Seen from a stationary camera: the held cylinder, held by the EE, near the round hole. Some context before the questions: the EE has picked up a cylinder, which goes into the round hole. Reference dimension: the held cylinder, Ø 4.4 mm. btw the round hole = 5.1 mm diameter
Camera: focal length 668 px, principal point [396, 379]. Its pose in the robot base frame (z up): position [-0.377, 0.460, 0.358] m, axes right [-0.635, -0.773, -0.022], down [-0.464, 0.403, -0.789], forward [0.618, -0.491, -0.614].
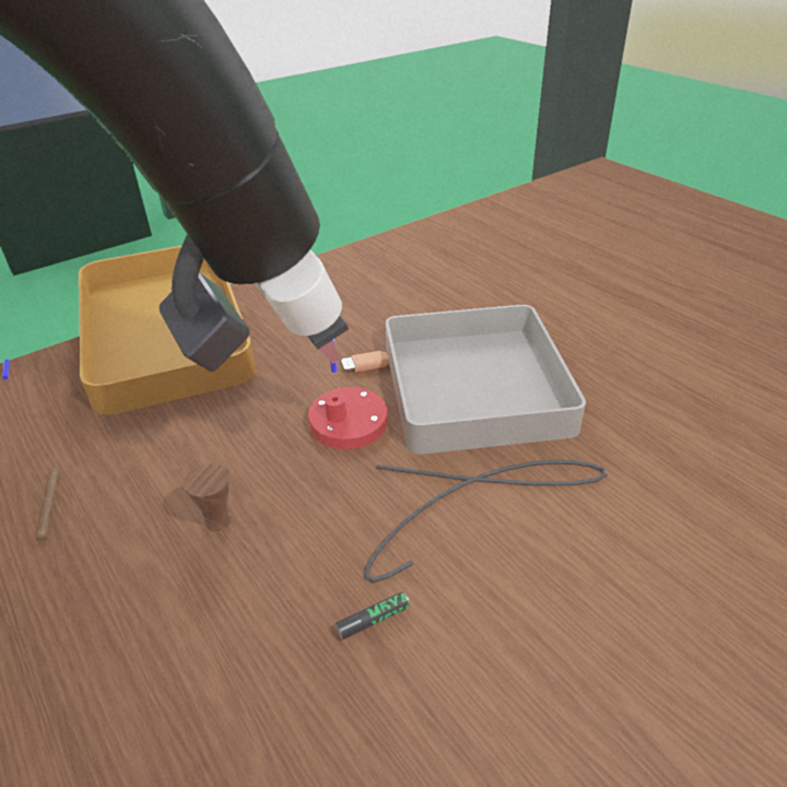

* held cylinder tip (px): [334, 371]
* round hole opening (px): [334, 399]
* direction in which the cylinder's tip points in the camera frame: [0.02, 0.79, 0.61]
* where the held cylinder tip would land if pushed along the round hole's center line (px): [337, 407]
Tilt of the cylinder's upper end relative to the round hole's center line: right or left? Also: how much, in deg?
Unclear from this view: probably between 6 degrees left and 28 degrees right. I'd look again from closer, or from another side.
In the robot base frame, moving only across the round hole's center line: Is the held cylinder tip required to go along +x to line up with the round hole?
yes
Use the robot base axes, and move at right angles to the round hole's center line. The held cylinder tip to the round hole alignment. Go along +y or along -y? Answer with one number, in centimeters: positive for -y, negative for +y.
0.4
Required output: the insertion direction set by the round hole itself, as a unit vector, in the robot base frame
[0.00, 0.00, -1.00]
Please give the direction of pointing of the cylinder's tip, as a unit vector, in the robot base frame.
[0.00, 0.00, -1.00]
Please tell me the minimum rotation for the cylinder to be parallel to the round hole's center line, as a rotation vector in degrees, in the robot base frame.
[0, 0, 0]
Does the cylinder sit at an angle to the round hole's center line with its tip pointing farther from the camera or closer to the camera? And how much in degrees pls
Hard to tell from this view: somewhere between 46 degrees closer and 8 degrees farther. A closer look or another angle would help.
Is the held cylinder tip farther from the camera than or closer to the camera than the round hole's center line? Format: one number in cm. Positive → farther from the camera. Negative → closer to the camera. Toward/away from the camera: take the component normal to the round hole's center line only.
-1.0
